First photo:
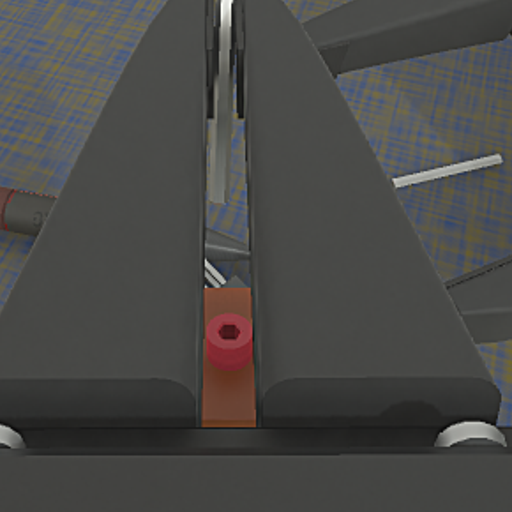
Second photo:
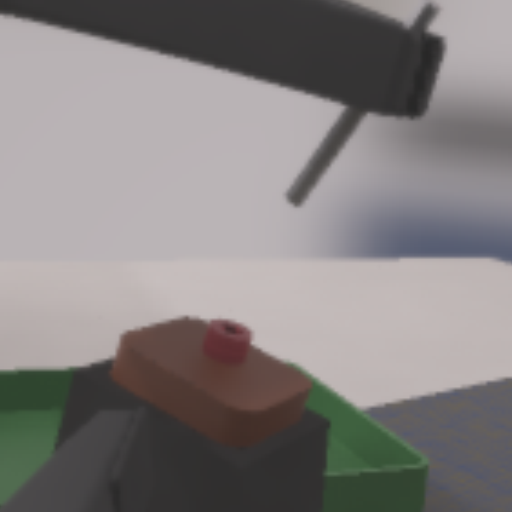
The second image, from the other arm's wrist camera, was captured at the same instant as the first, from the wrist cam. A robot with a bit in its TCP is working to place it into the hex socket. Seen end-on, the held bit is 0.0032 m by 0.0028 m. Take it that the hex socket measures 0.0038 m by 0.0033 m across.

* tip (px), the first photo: (218, 201)
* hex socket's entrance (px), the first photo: (229, 330)
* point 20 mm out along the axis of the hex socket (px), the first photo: (228, 233)
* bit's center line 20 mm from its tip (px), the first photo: (223, 74)
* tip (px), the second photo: (292, 201)
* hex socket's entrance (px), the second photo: (231, 329)
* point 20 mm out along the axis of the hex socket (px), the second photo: (266, 217)
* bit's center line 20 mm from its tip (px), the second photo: (364, 99)
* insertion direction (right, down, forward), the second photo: [-0.33, 0.86, 0.40]
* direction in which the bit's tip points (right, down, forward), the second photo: [-0.56, 0.65, 0.52]
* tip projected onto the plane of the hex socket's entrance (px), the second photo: (249, 334)
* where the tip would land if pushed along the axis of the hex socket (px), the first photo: (220, 318)
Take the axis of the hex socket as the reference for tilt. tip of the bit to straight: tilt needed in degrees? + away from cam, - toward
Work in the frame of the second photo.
-11°
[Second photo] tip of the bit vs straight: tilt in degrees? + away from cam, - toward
+11°
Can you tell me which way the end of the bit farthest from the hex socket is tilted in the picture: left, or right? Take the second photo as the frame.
Right
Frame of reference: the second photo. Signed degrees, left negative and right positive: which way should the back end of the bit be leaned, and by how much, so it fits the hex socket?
-15°
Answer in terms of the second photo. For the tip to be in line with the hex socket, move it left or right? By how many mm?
3.1 mm left
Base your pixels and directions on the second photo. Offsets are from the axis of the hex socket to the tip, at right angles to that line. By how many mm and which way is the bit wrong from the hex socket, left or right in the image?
3.1 mm right
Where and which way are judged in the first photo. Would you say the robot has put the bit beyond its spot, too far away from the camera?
Yes
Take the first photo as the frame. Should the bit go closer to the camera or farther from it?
Closer
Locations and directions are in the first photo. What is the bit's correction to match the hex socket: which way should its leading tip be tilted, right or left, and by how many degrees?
Right, 3 degrees
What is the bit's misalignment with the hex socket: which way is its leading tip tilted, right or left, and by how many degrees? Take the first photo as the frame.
Left, 3 degrees
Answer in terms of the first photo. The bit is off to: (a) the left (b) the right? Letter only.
a
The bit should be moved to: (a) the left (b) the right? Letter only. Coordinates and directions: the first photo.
b
